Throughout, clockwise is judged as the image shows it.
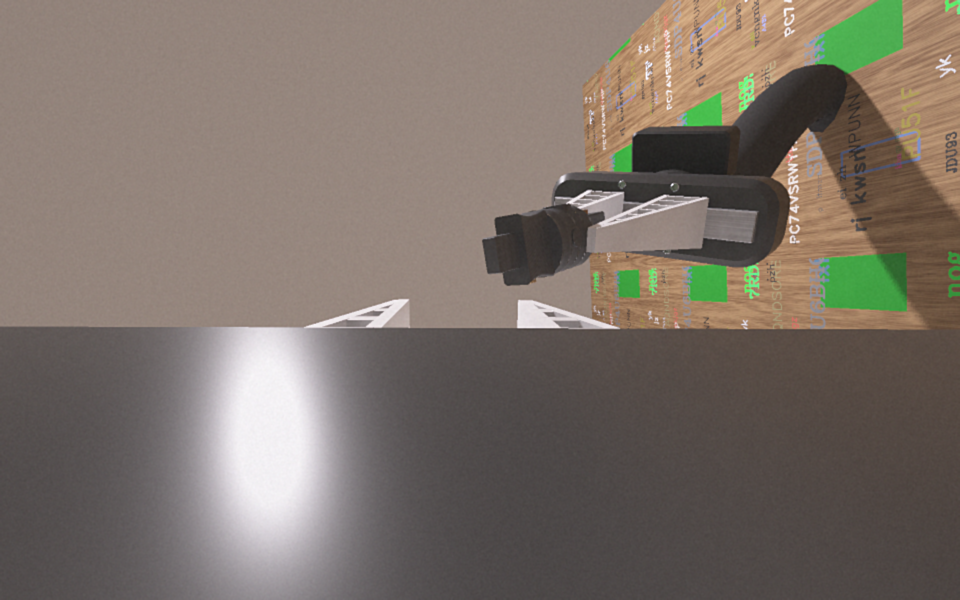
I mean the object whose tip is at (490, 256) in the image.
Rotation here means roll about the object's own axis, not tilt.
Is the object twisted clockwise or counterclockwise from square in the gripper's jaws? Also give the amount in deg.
Counterclockwise, 12.8 deg
